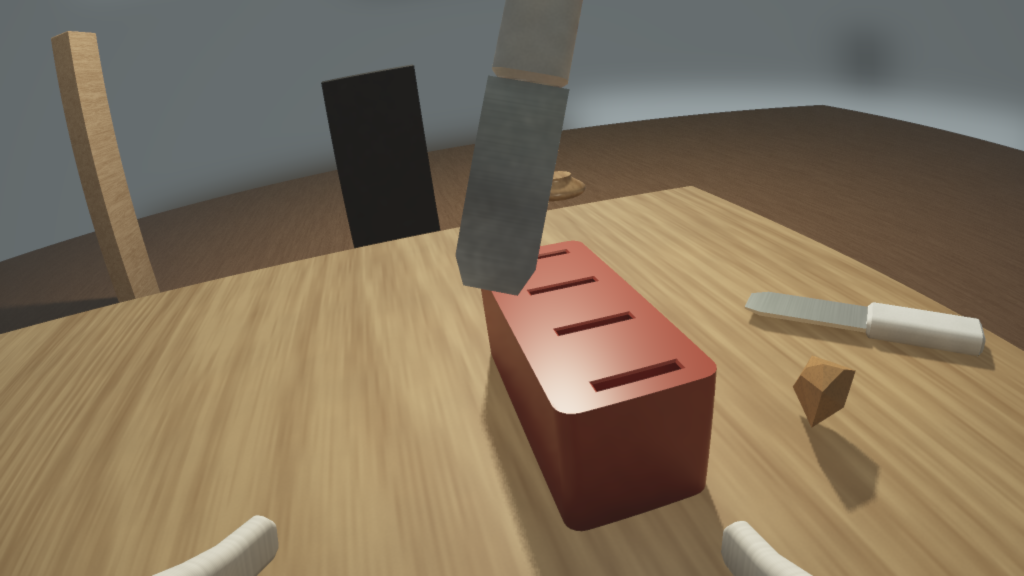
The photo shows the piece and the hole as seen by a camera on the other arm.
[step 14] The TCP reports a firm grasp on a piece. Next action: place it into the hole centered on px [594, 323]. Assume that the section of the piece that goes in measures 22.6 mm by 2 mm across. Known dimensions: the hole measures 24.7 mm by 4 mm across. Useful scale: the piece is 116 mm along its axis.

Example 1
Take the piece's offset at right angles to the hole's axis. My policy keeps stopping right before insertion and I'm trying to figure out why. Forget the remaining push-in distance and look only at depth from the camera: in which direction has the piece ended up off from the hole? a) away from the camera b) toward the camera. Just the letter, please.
b

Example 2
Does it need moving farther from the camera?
Yes.

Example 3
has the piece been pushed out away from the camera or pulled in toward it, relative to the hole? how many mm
pulled in toward the camera, 11.8 mm

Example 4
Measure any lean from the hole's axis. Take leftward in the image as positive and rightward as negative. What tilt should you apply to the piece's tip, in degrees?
-17°

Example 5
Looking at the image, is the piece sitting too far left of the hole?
Yes

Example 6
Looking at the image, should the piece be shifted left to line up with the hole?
No

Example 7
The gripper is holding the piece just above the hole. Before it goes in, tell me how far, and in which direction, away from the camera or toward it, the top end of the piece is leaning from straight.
15 degrees, away from the camera
